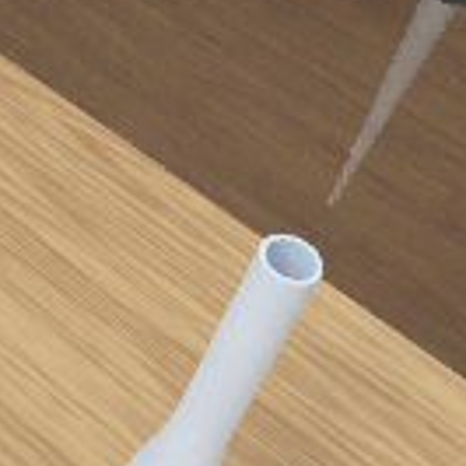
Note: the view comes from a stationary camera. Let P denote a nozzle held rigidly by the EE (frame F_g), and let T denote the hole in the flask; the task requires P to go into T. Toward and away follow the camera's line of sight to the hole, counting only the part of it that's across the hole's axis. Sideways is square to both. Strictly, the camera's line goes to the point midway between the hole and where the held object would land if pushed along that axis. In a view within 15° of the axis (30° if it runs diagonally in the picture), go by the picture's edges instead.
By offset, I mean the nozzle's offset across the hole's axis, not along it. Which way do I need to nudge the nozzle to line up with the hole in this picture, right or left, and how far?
Left, 1.7 mm

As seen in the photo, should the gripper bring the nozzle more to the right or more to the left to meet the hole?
It should bring it more to the left.
